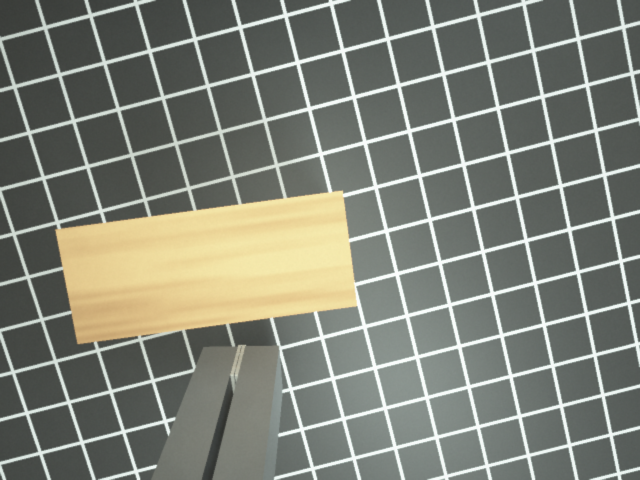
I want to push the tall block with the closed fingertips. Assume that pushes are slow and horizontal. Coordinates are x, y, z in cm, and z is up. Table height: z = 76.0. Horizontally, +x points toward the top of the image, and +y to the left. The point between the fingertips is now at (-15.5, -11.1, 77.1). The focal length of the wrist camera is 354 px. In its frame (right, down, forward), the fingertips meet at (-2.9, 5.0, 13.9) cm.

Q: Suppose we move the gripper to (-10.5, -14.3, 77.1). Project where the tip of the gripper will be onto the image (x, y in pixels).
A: (327, 241)

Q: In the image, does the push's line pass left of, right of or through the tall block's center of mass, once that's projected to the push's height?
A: Right of it

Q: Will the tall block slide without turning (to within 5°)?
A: No.

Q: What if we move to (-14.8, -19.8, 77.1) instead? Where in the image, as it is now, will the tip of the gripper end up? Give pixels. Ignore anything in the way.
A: (467, 350)
